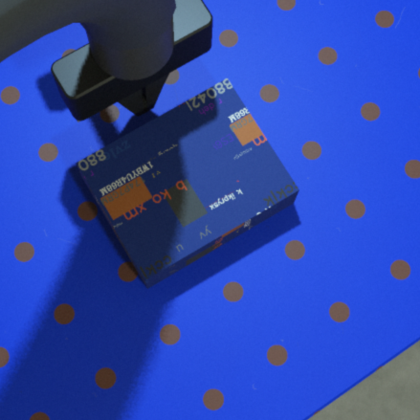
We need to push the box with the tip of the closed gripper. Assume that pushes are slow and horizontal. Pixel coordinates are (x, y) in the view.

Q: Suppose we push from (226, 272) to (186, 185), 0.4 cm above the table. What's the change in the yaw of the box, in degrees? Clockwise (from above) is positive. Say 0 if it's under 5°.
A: 0
